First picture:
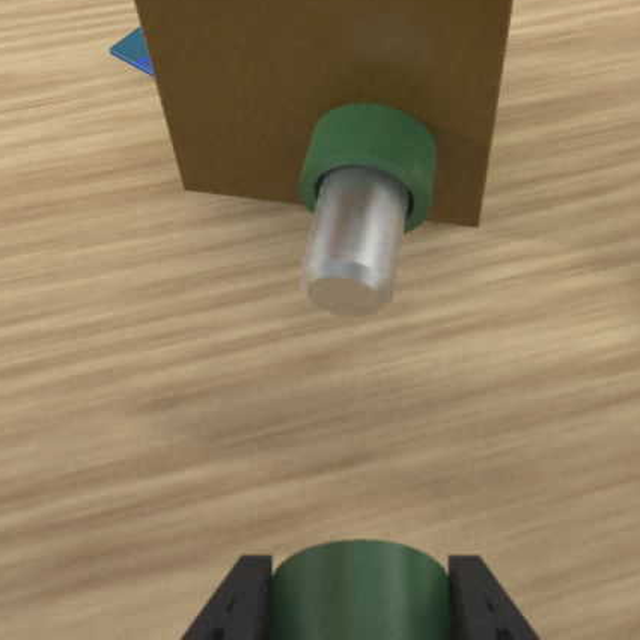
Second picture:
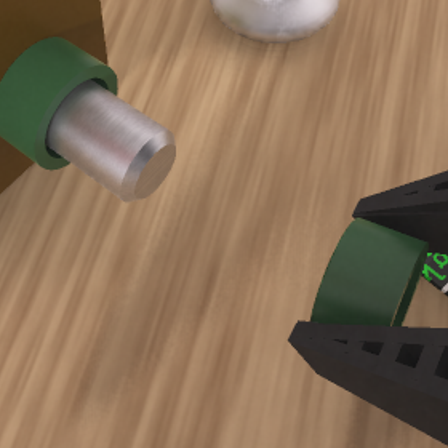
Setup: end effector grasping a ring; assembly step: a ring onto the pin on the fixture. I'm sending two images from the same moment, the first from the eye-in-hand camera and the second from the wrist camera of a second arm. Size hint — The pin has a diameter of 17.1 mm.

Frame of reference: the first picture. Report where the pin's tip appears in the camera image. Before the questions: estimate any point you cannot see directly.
(343, 297)
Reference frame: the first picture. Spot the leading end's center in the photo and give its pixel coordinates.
(360, 580)
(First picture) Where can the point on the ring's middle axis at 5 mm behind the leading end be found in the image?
(360, 620)
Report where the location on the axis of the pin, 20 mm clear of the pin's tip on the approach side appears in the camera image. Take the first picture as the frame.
(321, 413)
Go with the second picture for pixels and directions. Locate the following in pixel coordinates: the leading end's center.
(335, 278)
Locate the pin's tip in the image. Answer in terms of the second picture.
(155, 172)
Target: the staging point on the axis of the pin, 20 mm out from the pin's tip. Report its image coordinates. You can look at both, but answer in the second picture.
(237, 228)
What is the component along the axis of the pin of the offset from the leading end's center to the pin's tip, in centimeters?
3.8 cm
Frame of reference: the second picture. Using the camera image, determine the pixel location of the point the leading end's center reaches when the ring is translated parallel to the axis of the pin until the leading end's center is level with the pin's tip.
(183, 176)
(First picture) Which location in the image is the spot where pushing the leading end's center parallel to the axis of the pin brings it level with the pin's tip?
(393, 341)
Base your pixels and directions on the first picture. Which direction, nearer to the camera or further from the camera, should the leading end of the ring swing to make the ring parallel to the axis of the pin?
nearer
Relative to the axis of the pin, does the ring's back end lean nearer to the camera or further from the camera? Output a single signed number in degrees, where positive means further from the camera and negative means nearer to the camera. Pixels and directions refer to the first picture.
-9
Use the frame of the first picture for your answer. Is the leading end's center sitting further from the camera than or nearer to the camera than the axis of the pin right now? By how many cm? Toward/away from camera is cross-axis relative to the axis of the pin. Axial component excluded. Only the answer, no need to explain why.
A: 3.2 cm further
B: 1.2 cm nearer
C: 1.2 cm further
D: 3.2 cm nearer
C
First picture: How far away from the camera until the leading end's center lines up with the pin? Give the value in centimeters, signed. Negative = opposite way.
-1.2
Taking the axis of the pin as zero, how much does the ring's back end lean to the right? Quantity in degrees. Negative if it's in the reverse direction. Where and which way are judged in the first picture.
9
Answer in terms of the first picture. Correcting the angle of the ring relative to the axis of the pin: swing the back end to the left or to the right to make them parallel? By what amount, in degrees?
left, 9 deg
